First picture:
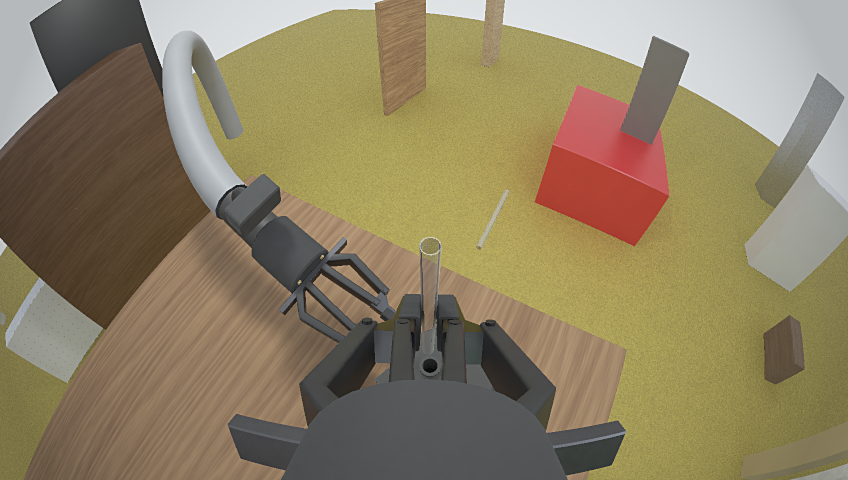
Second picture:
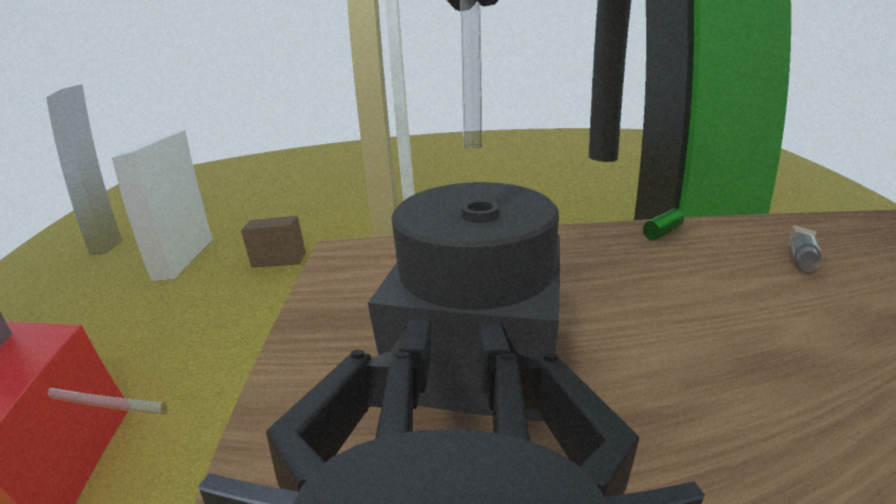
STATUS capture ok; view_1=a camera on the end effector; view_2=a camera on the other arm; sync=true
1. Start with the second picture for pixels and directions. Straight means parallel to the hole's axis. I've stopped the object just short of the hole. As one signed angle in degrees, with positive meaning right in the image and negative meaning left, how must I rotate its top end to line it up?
-2°
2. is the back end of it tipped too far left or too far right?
right
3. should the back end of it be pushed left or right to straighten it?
left
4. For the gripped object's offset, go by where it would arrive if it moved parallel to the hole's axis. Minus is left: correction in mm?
2.4 mm
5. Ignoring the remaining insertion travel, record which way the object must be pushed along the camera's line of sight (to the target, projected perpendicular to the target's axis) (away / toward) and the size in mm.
Away, 3.8 mm
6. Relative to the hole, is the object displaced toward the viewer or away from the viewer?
Toward the viewer
